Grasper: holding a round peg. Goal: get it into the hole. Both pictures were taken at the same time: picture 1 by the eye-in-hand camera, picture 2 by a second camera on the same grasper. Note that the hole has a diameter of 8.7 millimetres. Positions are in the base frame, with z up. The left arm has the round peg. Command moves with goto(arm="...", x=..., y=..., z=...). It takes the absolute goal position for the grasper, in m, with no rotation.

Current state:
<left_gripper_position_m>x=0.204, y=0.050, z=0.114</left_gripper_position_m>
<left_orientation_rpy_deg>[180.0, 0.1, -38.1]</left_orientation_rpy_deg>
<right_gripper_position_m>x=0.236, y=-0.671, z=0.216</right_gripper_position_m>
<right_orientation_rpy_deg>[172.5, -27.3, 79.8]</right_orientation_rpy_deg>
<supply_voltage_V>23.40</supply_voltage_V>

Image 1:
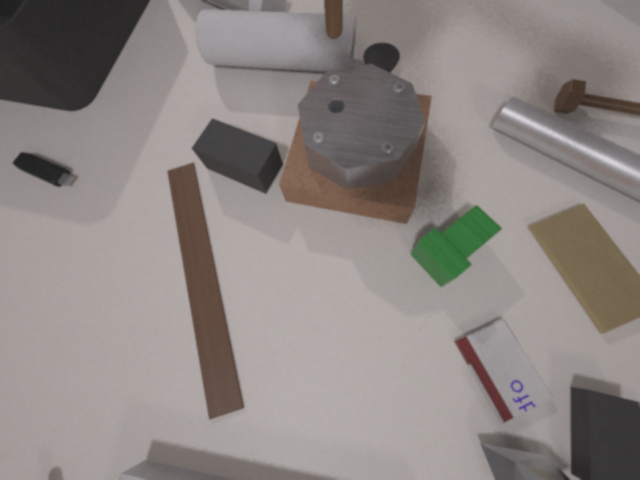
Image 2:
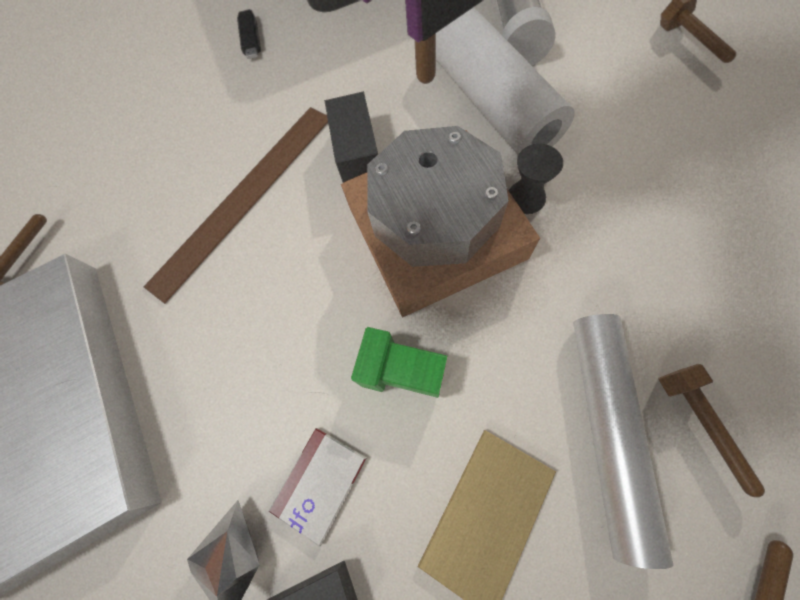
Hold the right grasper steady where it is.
goto(arm="right", x=0.236, y=-0.671, z=0.216)
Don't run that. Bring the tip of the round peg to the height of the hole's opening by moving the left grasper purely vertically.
goto(arm="left", x=0.204, y=0.050, z=0.073)
